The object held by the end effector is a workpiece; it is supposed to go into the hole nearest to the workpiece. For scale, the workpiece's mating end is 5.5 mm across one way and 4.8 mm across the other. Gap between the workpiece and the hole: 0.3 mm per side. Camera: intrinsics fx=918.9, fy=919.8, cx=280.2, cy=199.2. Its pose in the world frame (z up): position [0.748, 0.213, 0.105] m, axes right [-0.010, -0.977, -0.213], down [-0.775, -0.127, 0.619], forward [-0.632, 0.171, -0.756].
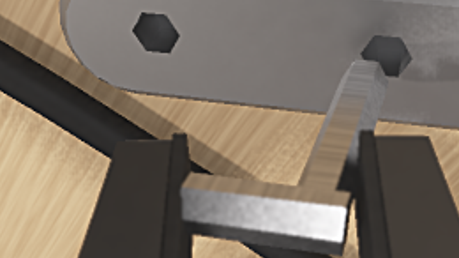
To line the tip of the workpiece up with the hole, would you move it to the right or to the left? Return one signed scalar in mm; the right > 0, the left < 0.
1.7
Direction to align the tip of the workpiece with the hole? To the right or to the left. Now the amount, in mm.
right, 1.7 mm
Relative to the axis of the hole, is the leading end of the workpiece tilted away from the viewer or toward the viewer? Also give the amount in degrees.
away, 9 degrees
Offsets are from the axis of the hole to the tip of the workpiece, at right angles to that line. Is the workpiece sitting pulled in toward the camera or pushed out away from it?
Pushed out away from the camera, 1.2 mm.
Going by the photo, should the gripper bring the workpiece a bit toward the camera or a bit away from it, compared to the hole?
A bit toward the camera, 1.2 mm.
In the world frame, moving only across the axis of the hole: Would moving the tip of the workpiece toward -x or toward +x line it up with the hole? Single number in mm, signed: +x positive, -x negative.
0.9
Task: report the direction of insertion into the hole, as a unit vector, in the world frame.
[0.00, 0.00, -1.00]
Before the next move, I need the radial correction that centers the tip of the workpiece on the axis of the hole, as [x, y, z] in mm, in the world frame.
[0.9, -1.9, 0.0]
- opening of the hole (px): (386,56)
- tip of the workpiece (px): (365,78)
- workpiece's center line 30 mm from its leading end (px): (321,202)
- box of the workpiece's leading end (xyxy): [343, 58, 387, 98]
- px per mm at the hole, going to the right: 8.4
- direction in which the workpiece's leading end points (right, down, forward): [0.21, -0.48, 0.85]
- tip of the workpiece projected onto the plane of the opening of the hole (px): (370,61)
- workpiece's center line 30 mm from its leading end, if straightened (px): (319,246)
